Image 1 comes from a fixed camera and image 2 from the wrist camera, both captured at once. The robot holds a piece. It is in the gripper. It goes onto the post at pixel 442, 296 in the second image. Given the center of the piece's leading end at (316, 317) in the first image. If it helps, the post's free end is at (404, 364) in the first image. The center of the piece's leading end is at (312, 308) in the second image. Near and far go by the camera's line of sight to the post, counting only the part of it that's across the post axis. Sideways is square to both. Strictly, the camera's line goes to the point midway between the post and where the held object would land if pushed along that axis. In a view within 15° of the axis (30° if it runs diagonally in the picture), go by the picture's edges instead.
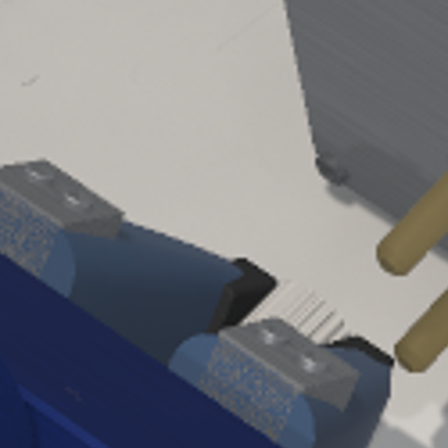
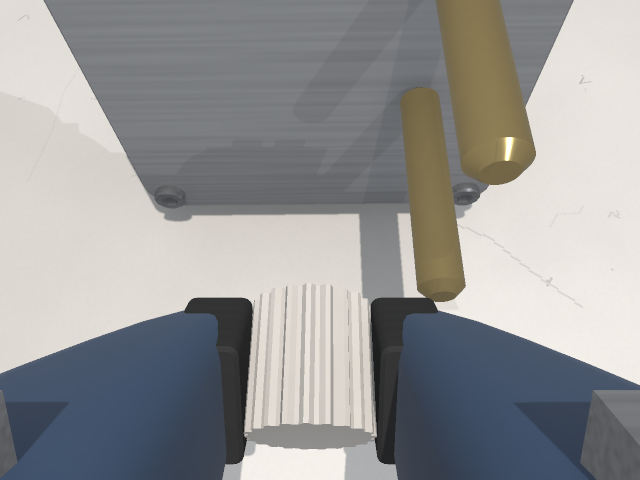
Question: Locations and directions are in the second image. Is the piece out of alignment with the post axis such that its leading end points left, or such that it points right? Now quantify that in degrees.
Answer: 0°
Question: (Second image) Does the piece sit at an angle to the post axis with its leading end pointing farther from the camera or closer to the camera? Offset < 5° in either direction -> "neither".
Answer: neither
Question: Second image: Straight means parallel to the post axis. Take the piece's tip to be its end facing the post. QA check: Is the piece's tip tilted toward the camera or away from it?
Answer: The tip is tilted 2° away from the camera.
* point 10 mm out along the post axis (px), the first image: (366, 405)
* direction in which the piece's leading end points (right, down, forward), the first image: [0.62, -0.70, 0.34]
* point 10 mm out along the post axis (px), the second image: (450, 367)
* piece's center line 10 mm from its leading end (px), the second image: (310, 378)
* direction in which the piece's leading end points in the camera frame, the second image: [0.01, -0.86, 0.51]
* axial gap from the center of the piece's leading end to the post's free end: 0.0012 m
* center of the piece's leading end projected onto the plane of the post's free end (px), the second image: (312, 300)
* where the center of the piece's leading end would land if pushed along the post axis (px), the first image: (321, 312)
